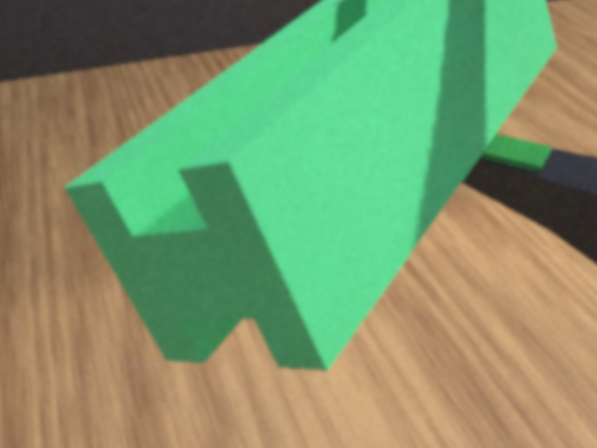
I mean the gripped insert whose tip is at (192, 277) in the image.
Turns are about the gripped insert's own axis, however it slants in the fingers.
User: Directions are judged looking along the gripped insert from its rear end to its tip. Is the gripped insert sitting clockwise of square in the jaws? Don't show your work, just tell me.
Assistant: Yes
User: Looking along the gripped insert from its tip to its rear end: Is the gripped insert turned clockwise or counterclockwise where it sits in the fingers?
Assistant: Counterclockwise
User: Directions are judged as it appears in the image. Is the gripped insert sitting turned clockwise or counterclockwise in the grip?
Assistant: Counterclockwise
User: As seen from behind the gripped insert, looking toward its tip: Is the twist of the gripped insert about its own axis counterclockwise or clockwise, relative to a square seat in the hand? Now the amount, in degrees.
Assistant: 23° clockwise
